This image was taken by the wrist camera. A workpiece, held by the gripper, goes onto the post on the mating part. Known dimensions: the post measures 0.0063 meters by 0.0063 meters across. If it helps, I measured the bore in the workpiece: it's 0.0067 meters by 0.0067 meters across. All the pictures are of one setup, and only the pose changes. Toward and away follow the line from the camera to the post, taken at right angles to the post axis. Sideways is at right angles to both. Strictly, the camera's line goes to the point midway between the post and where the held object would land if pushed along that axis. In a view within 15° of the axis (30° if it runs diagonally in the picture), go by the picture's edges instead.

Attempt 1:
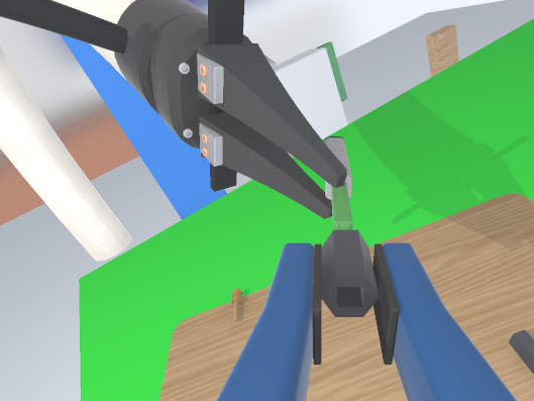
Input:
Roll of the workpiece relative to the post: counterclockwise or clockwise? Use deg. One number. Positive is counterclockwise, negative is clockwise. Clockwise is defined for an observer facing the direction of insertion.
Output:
0
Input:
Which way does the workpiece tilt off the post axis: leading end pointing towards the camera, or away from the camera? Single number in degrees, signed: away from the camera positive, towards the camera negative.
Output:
0
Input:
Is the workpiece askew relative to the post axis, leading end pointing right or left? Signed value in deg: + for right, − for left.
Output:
0
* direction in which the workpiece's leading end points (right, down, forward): [0.00, -0.50, 0.87]

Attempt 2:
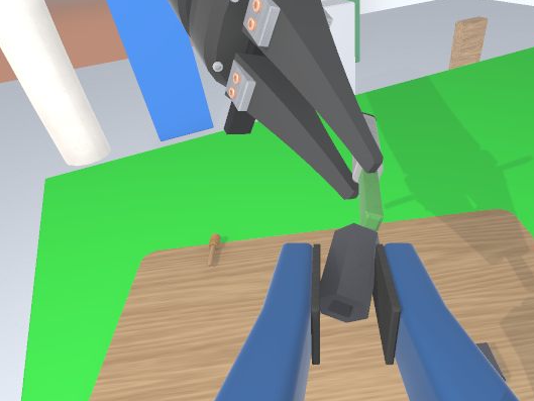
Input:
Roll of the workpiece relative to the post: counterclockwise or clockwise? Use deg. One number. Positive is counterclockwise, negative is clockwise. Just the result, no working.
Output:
-5
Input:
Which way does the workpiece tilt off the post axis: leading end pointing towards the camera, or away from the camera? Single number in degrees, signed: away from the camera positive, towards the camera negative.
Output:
-14
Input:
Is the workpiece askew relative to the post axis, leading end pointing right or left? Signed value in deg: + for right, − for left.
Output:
11
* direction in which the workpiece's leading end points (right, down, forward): [0.23, -0.76, 0.61]

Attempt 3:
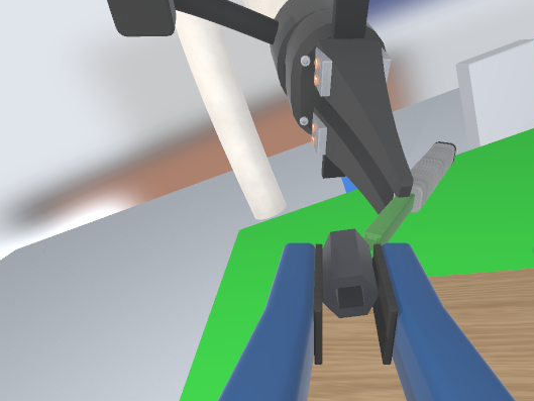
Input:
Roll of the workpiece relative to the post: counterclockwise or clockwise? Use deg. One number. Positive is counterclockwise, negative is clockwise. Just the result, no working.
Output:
9
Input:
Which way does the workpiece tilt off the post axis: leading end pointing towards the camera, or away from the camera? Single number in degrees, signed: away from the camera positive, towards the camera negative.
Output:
17
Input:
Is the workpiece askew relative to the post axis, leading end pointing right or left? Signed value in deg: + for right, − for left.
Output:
-23
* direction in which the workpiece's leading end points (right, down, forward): [0.00, -0.50, 0.87]

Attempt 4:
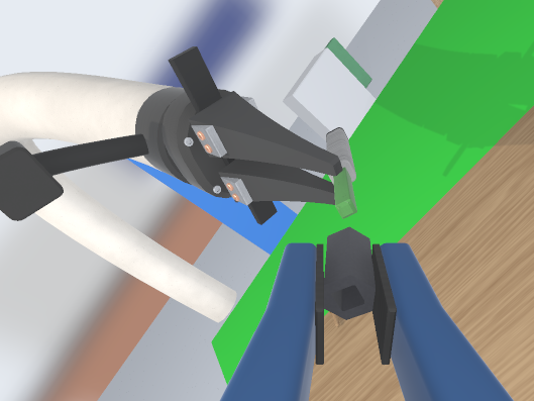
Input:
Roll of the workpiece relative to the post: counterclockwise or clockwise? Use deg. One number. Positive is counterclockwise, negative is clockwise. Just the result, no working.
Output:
-1
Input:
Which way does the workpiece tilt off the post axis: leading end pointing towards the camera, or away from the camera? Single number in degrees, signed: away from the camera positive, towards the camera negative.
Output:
-1
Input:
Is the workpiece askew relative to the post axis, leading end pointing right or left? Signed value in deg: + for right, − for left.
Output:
3
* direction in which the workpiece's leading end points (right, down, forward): [0.05, -0.52, 0.85]

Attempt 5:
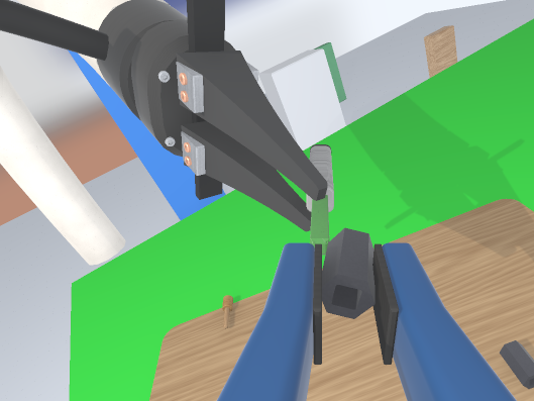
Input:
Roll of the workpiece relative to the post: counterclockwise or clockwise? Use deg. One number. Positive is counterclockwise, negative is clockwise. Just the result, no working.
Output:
-12
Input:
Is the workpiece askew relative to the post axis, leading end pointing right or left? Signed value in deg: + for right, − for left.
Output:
7
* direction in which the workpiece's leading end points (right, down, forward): [0.13, -0.50, 0.86]

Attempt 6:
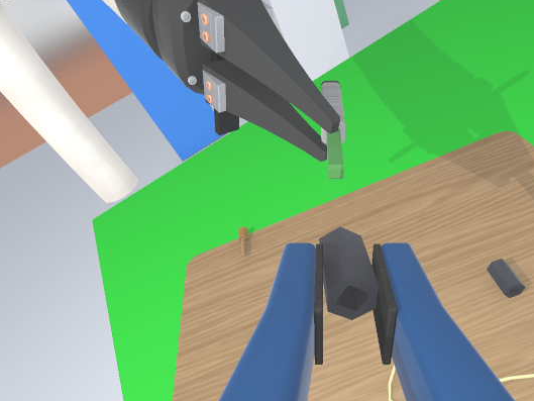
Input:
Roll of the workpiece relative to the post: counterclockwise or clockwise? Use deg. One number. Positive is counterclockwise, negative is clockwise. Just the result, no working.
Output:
-30
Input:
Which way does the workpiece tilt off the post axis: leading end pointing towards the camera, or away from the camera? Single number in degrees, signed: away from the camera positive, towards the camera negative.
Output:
7
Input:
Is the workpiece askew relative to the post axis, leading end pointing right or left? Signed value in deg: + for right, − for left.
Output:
-6
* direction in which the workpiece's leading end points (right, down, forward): [-0.09, -0.53, 0.85]

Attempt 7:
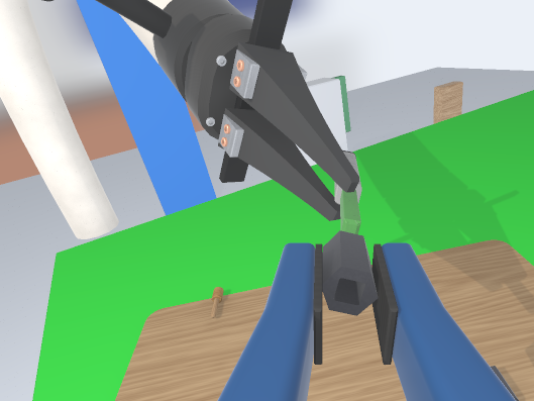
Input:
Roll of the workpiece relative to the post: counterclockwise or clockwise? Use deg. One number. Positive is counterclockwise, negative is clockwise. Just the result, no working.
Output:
-3
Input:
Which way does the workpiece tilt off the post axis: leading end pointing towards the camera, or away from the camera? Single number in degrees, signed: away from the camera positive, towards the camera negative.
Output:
3
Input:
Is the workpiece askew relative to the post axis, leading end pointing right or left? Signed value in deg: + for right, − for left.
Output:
-1
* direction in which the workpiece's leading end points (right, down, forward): [0.03, -0.39, 0.92]

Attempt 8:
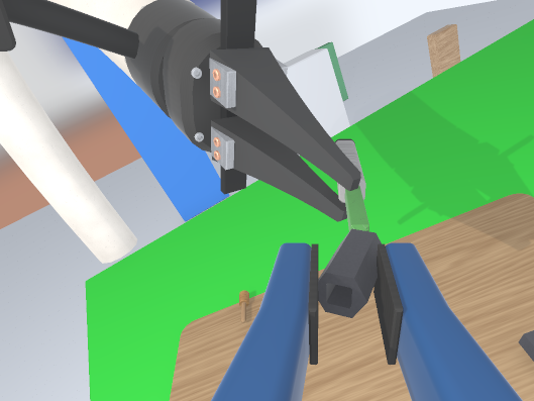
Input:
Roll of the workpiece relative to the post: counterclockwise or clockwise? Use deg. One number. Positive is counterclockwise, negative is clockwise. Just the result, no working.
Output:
0
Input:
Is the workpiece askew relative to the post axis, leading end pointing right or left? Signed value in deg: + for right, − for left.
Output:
20
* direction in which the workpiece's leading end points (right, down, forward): [0.34, -0.48, 0.81]
